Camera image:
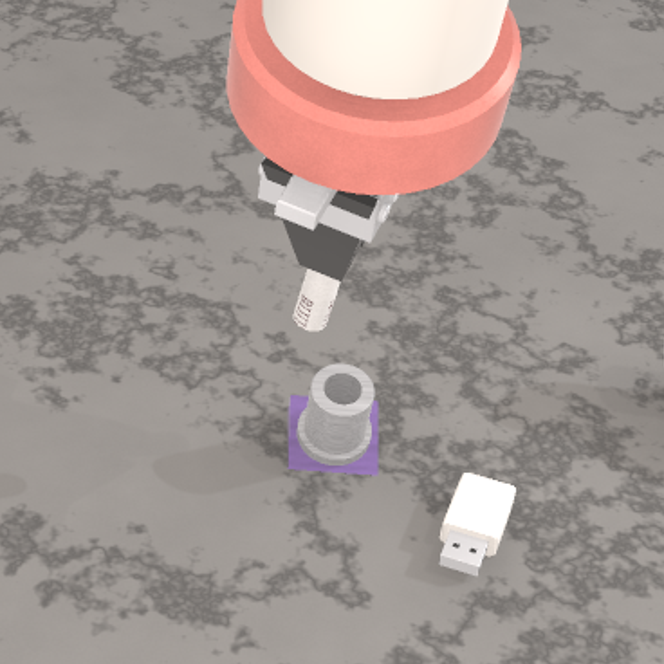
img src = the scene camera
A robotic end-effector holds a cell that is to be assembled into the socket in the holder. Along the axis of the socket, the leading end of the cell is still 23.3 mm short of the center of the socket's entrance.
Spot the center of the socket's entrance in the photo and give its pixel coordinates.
(342, 388)
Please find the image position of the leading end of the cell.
(309, 320)
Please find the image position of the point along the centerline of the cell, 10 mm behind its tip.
(317, 296)
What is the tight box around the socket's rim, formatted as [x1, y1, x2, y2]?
[323, 373, 361, 404]
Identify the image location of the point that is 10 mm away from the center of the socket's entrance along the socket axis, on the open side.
(346, 370)
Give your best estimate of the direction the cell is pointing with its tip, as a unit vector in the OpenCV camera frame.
[-0.17, 0.69, 0.70]
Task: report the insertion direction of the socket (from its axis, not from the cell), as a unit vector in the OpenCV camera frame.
[-0.03, 0.57, 0.82]
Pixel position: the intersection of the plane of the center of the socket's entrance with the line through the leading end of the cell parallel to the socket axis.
(302, 364)
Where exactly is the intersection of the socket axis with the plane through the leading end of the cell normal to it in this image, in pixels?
(351, 344)
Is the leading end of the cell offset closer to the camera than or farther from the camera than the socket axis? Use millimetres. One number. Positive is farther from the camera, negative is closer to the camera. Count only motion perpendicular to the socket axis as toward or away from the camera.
6
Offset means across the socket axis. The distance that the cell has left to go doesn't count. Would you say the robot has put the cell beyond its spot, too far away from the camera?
Yes
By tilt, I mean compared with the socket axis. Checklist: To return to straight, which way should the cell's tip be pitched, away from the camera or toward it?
The tip should be pitched 11.3° away from the camera.
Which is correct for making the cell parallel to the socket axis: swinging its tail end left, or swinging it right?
left
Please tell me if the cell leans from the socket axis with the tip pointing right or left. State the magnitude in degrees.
6.0 degrees left
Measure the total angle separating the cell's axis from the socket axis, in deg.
12.8
